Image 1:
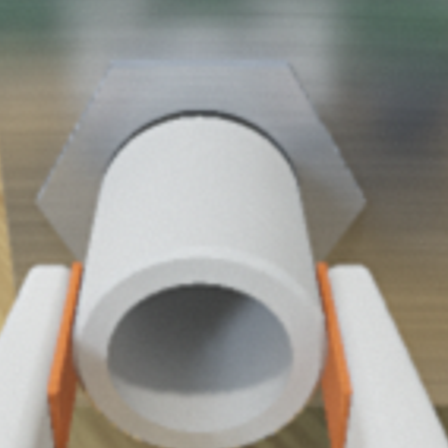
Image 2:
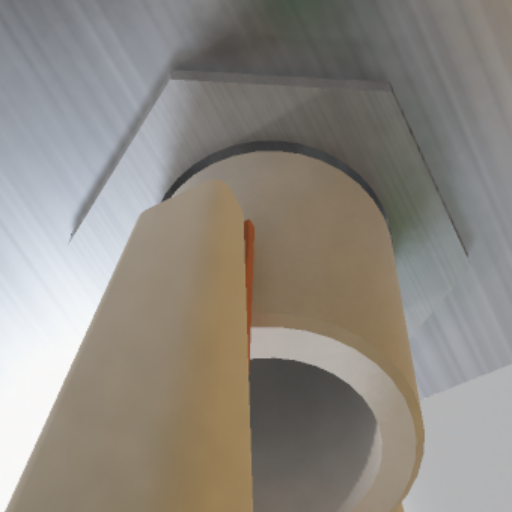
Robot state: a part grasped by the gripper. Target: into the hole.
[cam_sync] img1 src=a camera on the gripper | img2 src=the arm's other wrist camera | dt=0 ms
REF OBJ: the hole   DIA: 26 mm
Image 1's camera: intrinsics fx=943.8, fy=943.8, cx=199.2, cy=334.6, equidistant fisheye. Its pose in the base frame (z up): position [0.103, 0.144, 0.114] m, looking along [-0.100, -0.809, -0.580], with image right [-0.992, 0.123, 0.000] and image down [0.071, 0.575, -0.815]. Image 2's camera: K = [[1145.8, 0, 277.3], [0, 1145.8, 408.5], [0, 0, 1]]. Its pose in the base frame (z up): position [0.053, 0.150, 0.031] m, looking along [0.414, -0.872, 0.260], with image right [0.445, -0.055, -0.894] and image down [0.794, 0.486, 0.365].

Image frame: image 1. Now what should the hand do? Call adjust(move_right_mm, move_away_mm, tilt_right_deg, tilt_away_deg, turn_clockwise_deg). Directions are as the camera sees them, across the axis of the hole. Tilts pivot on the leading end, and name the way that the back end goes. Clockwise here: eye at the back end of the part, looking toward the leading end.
adjust(0.1, 0.0, 0, 0, 0)
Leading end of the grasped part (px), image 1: (199, 210)
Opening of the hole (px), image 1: (200, 202)
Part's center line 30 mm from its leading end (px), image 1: (199, 350)
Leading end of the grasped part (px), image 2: (271, 266)
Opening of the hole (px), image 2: (270, 256)
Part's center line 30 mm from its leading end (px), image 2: (269, 438)
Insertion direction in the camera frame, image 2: [0.00, -0.58, 0.81]
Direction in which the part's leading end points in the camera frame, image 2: [0.00, -0.58, 0.81]
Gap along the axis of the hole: 2.1 mm
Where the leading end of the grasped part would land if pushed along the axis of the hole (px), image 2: (271, 257)
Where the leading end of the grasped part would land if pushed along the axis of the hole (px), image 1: (199, 202)

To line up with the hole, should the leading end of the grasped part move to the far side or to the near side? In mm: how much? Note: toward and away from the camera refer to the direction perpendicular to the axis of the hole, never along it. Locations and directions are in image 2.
Near side, 0.1 mm
